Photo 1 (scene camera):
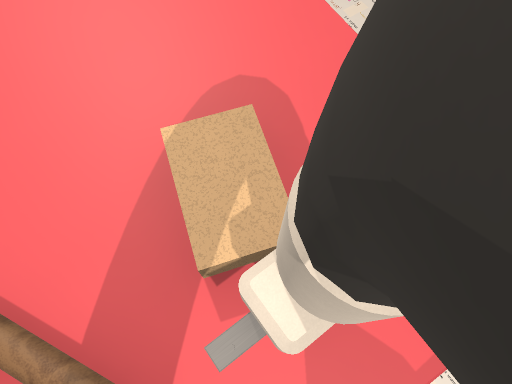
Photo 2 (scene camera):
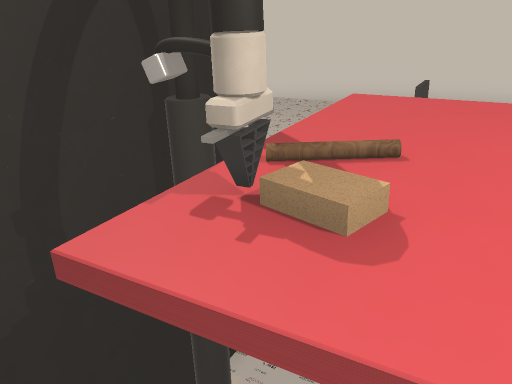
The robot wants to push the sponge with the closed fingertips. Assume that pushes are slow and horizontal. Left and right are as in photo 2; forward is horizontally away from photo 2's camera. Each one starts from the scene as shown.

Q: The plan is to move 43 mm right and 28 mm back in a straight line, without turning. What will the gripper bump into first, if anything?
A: The sponge

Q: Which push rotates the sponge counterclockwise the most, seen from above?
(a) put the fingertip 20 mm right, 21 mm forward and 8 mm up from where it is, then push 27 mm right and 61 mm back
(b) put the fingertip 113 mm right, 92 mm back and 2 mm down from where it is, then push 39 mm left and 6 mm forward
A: (a)

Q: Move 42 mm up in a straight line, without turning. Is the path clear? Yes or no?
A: Yes

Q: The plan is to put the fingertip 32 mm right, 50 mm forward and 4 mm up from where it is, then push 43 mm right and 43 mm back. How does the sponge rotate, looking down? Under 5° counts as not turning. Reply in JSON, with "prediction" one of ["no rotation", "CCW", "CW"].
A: {"prediction": "CW"}

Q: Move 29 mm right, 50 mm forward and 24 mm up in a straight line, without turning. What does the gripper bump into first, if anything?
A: Nothing

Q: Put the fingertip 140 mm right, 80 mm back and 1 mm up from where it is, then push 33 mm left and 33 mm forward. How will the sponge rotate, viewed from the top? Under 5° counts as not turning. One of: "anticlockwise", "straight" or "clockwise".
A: anticlockwise
